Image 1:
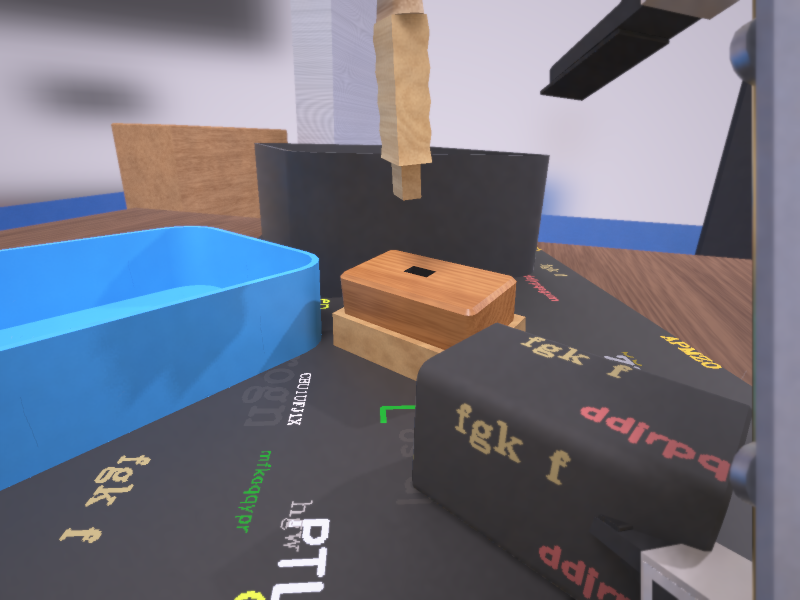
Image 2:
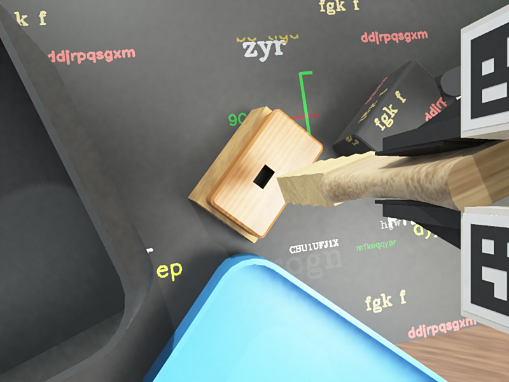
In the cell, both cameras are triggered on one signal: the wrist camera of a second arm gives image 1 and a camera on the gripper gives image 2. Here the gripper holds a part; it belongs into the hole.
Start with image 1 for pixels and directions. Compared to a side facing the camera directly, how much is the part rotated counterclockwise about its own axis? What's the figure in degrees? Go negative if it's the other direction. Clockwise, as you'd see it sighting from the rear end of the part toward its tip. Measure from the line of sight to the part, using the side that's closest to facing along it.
18
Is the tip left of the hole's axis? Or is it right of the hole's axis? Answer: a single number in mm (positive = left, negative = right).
3.3
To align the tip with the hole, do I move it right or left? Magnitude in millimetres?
Right, 3.3 mm
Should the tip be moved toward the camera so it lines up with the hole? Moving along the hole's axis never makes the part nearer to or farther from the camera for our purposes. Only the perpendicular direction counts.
No
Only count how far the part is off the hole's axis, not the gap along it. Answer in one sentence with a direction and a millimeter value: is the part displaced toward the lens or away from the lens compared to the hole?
It is displaced 3.4 mm toward the lens.
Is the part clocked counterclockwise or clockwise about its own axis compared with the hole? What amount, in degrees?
Clockwise, 34°
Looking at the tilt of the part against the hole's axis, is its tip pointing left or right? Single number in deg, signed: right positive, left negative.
0
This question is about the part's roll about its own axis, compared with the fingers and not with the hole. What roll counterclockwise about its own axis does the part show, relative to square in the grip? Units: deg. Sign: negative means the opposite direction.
21
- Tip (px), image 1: (406, 196)
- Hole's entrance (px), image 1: (419, 271)
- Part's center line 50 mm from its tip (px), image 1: (398, 11)
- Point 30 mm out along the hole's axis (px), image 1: (416, 186)
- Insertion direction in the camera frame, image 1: [0.05, 0.89, 0.44]
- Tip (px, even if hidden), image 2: (292, 182)
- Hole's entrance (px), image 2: (264, 176)
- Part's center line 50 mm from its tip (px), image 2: (359, 178)
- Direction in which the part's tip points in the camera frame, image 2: [-0.27, 0.00, 0.96]
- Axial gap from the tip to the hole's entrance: 27.7 mm
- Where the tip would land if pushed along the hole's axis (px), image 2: (271, 183)
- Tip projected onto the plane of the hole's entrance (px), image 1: (410, 275)
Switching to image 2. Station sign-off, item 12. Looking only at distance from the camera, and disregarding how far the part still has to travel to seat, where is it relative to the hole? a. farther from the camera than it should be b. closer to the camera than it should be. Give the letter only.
a
